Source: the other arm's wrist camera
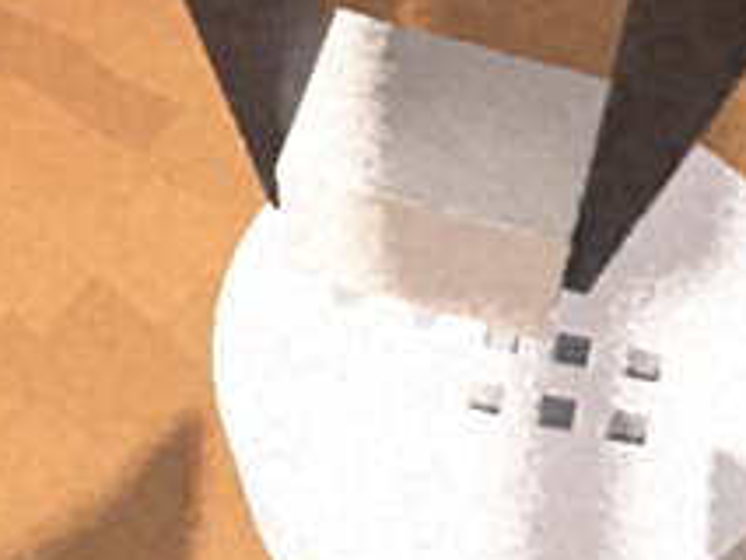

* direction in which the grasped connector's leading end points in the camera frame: [-0.04, 0.34, 0.94]
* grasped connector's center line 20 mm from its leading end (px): x=442, y=212

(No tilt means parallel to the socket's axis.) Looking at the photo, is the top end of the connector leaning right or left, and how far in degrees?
Right, 4°

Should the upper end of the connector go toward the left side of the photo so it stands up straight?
Yes

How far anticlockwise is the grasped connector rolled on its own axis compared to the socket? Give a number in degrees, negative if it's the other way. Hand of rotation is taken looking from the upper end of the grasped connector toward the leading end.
-2

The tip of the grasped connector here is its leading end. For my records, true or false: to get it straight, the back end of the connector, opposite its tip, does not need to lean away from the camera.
False

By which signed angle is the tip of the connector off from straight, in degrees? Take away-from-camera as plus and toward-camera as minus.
+2°
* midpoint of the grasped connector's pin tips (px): x=436, y=286
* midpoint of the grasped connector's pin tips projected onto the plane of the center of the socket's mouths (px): x=438, y=371

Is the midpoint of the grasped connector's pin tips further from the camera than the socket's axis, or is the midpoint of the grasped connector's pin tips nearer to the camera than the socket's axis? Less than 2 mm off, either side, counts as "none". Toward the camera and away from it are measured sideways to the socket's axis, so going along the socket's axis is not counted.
none
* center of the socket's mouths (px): x=566, y=378

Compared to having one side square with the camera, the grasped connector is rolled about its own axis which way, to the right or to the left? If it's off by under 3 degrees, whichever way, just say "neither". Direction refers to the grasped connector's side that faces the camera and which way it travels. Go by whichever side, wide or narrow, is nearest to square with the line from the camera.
left
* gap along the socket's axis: 0.026 m
